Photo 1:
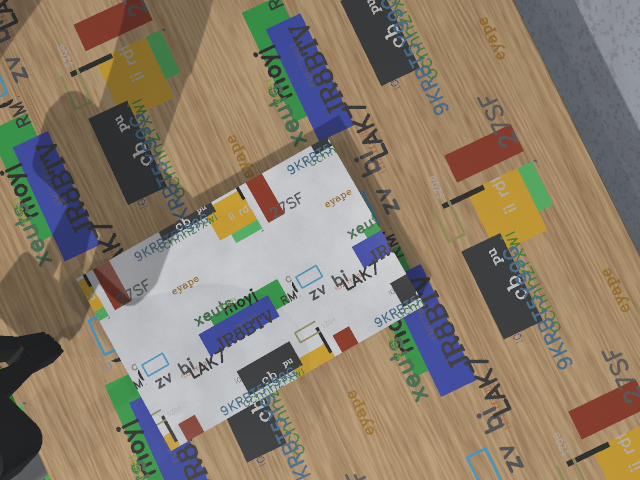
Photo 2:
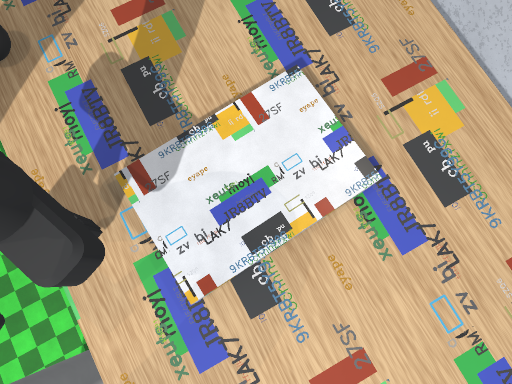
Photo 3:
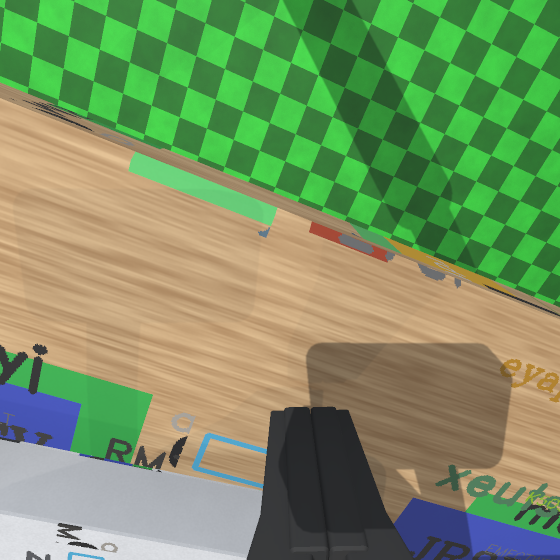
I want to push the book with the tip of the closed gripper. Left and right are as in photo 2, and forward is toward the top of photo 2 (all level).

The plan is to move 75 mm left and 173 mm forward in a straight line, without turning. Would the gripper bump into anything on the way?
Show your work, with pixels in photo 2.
Path of the gripper's tip: [90, 230] to [36, 70]
Height above the table: 16 mm to 16 mm
Nothing is in the way.
Answer: No.
